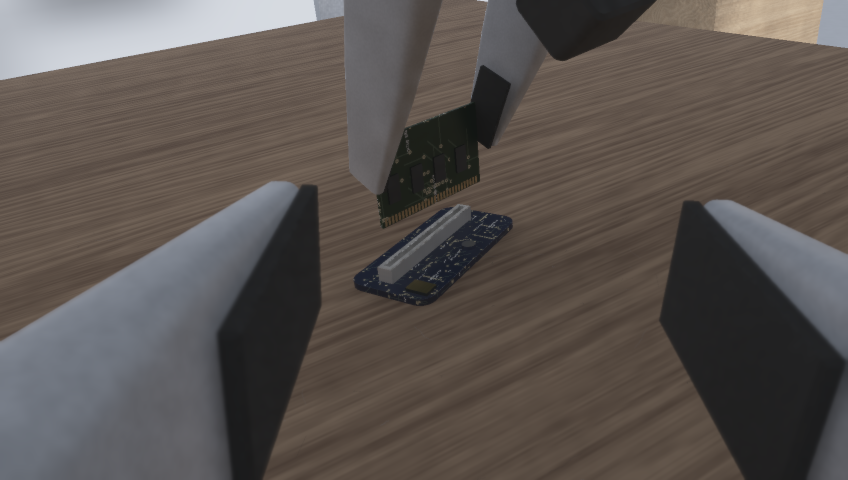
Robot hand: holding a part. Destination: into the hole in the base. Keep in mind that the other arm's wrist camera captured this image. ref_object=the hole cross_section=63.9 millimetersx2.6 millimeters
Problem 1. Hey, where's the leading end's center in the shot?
(433, 203)

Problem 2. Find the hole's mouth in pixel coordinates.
(427, 233)

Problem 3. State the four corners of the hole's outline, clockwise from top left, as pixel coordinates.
(384, 264), (459, 206), (463, 206), (389, 266)

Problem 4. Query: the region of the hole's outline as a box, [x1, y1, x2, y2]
[384, 206, 463, 266]

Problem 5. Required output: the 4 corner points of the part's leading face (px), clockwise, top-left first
(382, 227), (476, 181), (478, 182), (385, 228)

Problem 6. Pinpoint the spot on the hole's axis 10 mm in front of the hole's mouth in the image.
(425, 214)

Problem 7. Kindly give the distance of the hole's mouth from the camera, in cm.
31.3 cm

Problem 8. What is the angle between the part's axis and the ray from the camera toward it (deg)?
66°

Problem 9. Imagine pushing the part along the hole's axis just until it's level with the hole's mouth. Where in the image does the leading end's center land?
(435, 225)

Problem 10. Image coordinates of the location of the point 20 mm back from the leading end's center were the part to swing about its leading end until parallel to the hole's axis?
(429, 162)

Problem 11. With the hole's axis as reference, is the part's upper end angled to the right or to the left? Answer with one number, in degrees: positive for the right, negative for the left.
0

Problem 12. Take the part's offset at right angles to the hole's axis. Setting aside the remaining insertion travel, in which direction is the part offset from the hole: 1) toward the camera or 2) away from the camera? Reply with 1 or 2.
2

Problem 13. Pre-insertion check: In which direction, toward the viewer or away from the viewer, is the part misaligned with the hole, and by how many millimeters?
Away from the viewer, 8 mm

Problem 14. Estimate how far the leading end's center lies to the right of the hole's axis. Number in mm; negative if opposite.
4

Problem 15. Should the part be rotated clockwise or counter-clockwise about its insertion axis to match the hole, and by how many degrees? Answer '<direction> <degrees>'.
counter-clockwise 13
